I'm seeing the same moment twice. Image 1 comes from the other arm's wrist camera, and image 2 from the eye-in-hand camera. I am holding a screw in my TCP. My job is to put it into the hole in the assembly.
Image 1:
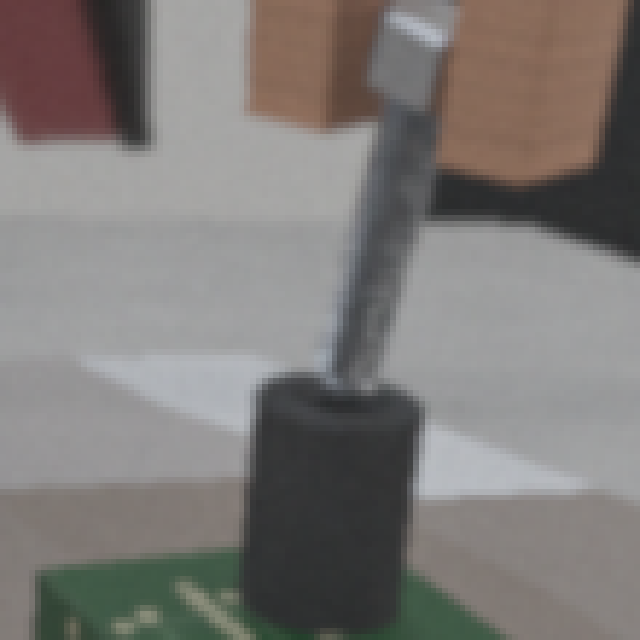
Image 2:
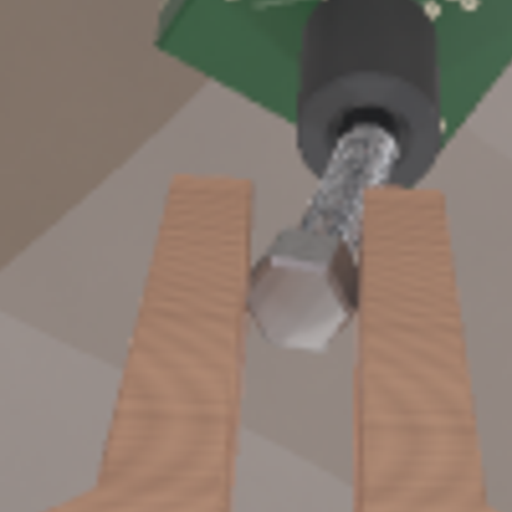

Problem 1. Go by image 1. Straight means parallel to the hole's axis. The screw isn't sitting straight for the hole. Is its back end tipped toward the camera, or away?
Toward

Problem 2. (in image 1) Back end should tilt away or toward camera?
away

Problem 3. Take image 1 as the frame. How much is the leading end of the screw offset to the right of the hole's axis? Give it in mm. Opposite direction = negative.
0.0

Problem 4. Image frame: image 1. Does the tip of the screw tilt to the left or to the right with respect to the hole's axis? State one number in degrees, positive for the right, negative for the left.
-8

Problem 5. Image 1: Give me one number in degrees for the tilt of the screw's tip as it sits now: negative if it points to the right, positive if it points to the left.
+8°
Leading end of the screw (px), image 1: [343, 375]
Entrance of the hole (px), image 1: [341, 397]
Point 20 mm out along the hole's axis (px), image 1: [371, 122]
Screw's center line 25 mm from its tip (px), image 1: [434, 49]
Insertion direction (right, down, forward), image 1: [-0.15, 0.88, 0.45]
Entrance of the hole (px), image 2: [369, 138]
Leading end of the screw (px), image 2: [368, 148]
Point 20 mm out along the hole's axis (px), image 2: [367, 270]
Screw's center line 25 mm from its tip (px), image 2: [302, 293]
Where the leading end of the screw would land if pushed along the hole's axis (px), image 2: [369, 138]
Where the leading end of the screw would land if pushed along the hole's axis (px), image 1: [341, 397]
